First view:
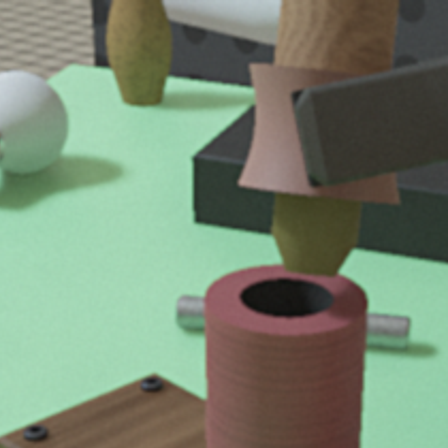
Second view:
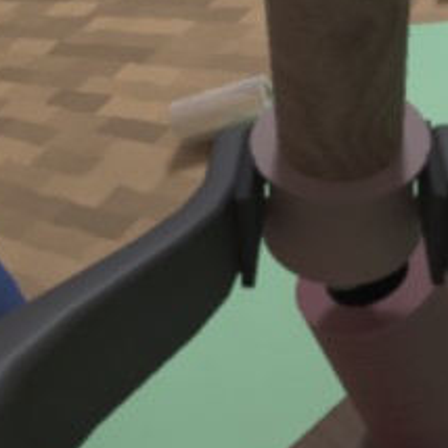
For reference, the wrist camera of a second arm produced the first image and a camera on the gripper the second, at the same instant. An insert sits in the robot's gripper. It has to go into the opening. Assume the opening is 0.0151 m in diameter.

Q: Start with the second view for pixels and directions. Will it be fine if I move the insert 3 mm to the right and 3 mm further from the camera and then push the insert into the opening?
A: Not yet. Swing the insert's tail end 15.6° to the left and 12.6° further from the camera, pivoting on its bottom. Then make that move, and slide it straight in.

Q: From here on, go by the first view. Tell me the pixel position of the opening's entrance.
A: (286, 297)

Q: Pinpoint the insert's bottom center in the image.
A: (310, 273)

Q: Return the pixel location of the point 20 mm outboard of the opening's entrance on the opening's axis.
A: (288, 176)

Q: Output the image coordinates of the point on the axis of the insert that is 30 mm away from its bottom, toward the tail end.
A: (331, 74)

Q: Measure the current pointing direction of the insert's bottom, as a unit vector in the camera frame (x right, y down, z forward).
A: [-0.12, 0.96, 0.24]

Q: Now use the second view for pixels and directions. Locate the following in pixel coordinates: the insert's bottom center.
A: (342, 270)

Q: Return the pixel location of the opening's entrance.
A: (366, 273)

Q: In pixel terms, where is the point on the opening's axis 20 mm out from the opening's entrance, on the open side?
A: (326, 187)

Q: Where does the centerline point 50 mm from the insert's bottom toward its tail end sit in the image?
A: (337, 17)

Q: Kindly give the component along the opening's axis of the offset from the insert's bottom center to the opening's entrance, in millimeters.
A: 5 mm

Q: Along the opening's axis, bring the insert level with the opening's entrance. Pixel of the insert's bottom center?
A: (353, 291)

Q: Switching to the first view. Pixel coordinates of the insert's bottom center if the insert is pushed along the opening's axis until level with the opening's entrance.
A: (309, 303)

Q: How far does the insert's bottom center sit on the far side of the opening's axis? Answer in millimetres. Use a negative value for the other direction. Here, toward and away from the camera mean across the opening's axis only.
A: -2

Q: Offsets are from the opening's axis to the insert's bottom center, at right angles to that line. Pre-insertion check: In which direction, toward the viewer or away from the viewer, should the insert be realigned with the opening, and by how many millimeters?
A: Away from the viewer, 2 mm

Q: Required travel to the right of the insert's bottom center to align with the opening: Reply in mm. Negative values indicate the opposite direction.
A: -4

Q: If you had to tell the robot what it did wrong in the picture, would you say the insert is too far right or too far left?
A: I'd say it's too far right.
